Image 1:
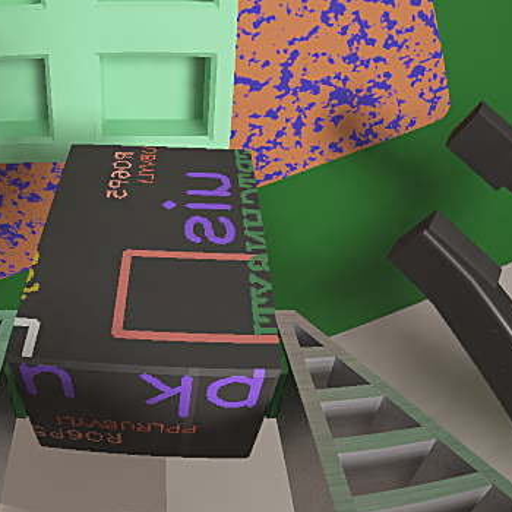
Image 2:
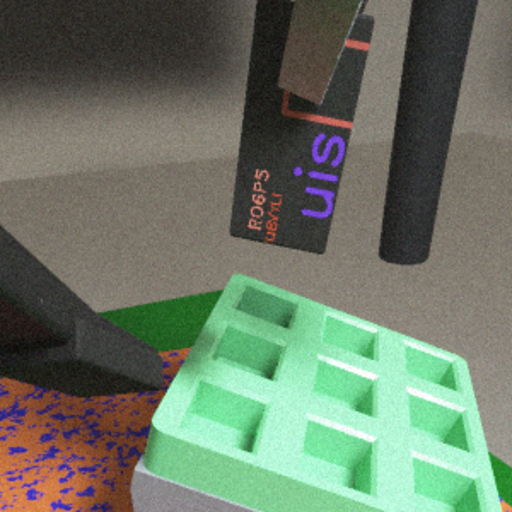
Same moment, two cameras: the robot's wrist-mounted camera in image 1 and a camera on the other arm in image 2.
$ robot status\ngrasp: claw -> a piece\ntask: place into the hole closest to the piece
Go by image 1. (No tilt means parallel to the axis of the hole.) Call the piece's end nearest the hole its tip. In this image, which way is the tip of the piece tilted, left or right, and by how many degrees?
Right, 4 degrees
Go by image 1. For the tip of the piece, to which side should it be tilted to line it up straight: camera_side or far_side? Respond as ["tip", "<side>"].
["tip", "far_side"]
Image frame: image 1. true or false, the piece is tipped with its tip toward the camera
true
